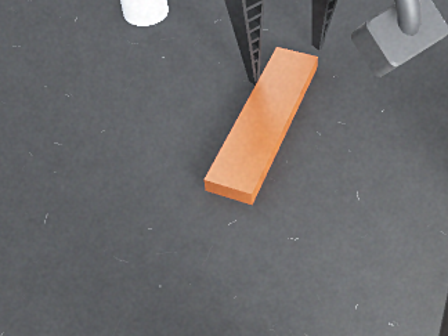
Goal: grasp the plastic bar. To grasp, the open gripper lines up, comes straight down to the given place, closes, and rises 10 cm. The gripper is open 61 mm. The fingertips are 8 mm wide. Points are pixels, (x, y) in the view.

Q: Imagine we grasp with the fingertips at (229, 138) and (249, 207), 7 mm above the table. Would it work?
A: No.
